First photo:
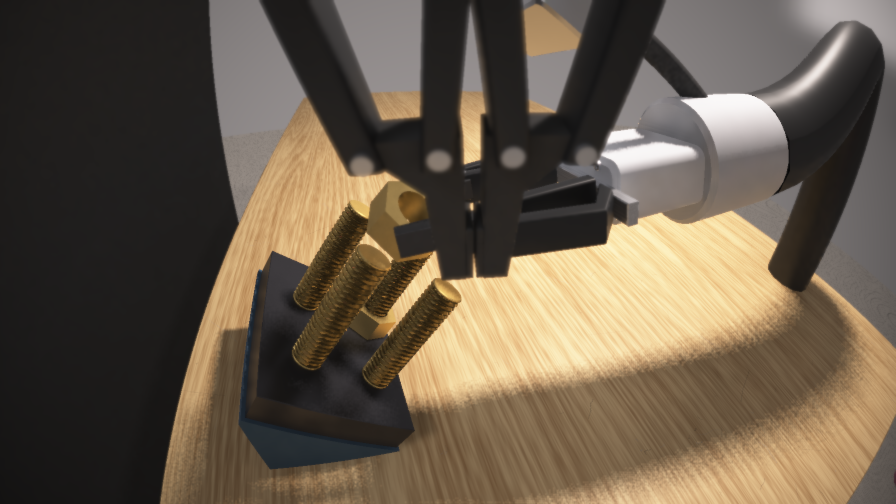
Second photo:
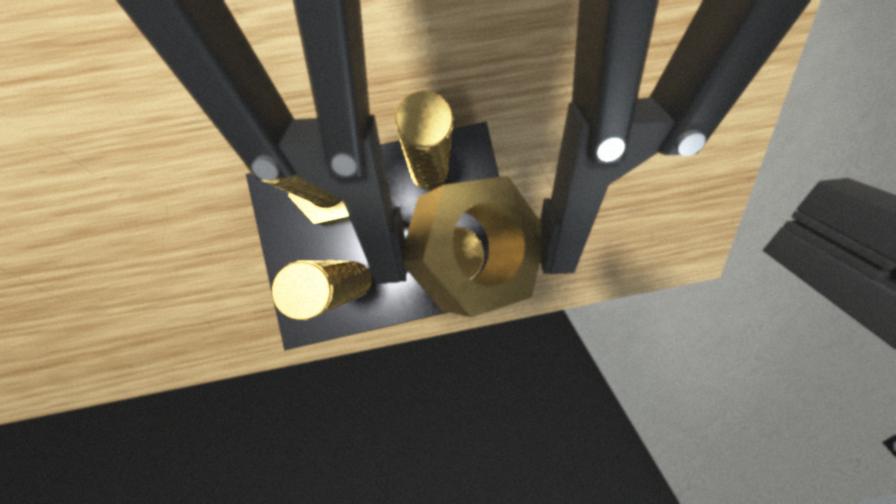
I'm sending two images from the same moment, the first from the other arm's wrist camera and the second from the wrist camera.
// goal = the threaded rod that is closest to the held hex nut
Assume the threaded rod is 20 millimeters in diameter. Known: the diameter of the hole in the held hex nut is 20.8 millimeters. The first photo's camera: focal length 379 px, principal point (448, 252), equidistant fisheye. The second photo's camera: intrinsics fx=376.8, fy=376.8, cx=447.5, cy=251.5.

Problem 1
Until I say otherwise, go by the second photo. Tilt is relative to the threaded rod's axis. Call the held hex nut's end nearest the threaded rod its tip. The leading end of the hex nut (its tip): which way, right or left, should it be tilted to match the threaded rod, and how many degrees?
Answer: Right, 25°
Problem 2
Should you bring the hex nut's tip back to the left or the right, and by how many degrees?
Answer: The right, 25°
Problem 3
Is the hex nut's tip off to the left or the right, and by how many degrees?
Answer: The left, 25°
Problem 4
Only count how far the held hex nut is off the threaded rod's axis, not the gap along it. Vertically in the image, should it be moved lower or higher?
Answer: Lower
